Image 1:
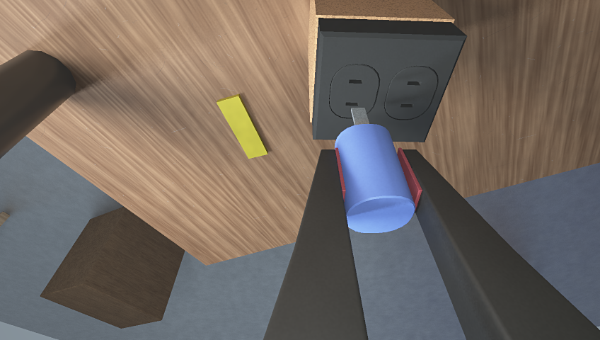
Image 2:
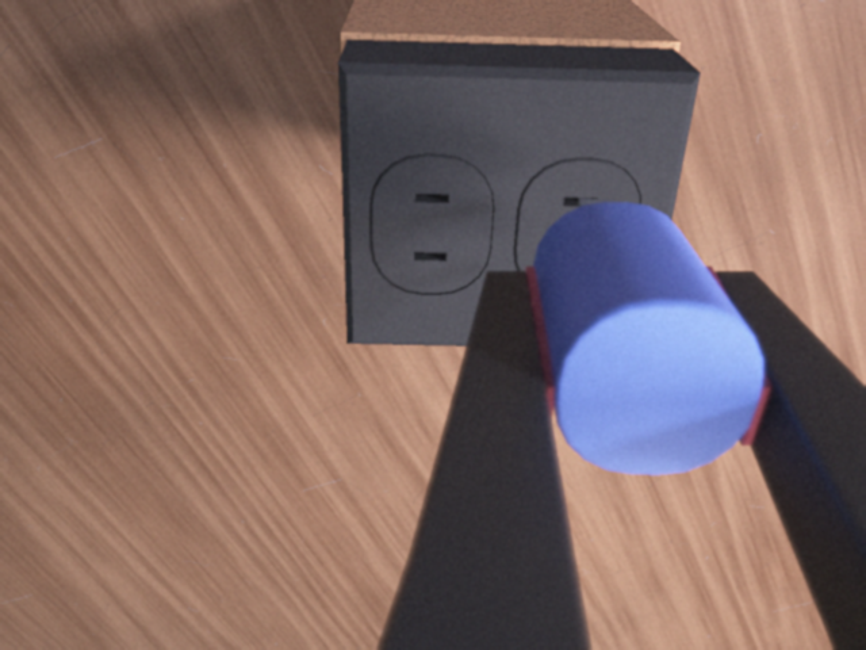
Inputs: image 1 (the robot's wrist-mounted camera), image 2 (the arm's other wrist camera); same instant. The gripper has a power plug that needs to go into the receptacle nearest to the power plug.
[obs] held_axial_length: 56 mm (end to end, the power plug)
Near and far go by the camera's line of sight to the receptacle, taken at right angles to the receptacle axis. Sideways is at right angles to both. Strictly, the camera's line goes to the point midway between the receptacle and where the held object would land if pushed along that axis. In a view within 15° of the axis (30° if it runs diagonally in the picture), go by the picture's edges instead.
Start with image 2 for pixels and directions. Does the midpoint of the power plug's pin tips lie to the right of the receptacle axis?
yes
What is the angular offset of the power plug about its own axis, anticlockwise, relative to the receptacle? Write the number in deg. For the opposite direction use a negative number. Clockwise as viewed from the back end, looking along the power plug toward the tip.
2
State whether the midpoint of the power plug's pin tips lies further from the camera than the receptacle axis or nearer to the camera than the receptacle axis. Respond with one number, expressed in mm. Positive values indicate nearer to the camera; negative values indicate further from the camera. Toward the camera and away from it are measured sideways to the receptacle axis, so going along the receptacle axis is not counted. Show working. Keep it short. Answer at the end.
Image 2: tip at (593, 235), receptacle at (576, 231)
Image 1: tip at (355, 119), receptacle at (353, 93)
Let g be the gap along the axis, d the offset away from image 2's camera, and s the offset to the right in image 2
s ≈ 2.6 mm
In image 2 it looks 1.8 mm out along the axis: 0.45 g + 0.89 d - 0.02 s = 1.8
In image 1 it looks 12.1 mm out along the axis: 0.5 g - 0.86 d + 0.08 s = 12.1
Solving: g = 14.6 mm, d = -5.3 mm
=> 5.3
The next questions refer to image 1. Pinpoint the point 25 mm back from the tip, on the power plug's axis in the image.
(364, 155)
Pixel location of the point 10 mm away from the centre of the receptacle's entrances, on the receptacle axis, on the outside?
(356, 103)
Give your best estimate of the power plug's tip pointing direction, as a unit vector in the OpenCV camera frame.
[-0.04, -0.75, 0.66]
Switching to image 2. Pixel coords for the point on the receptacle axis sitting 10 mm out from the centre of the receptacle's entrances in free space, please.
(584, 253)
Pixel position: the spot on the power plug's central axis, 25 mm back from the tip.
(615, 291)
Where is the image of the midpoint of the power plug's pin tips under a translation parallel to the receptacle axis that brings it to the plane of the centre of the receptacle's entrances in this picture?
(580, 204)
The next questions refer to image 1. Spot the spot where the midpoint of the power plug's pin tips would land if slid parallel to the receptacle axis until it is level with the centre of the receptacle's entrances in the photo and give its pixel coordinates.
(352, 103)
